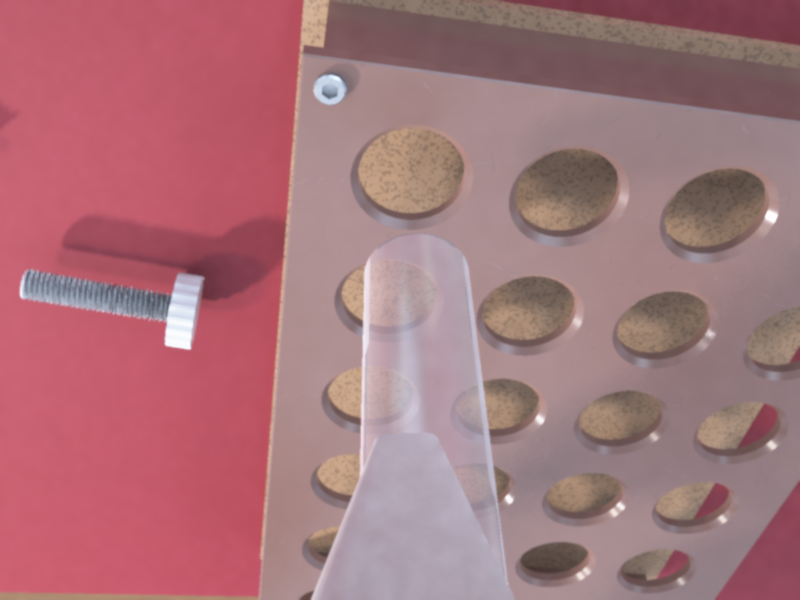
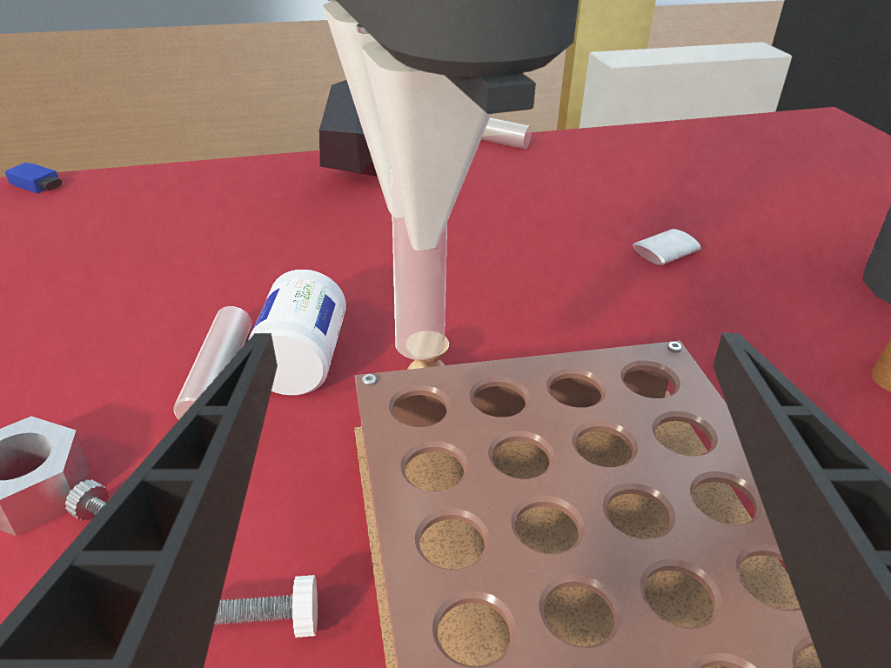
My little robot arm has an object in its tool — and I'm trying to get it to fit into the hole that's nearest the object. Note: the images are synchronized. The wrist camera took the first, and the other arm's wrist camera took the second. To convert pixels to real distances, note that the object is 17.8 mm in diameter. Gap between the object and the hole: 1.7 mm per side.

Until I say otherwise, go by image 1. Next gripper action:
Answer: It's lined up and straight, so slide it straight in.
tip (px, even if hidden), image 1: (416, 271)
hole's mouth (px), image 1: (411, 179)
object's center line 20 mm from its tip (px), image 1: (420, 352)
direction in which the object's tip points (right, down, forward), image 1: [-0.03, -0.65, 0.76]
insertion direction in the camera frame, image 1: [-0.03, -0.65, 0.76]
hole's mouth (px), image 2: (420, 405)
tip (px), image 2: (419, 346)
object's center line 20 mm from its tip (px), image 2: (419, 300)
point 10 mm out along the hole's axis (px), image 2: (420, 386)
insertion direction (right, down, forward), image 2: [-0.03, 0.79, 0.61]
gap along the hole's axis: 29 mm
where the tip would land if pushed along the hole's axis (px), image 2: (420, 405)
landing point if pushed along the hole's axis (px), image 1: (411, 180)
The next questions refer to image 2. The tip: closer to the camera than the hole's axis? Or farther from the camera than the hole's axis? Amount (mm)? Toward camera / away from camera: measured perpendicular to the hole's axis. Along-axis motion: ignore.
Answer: 0 mm
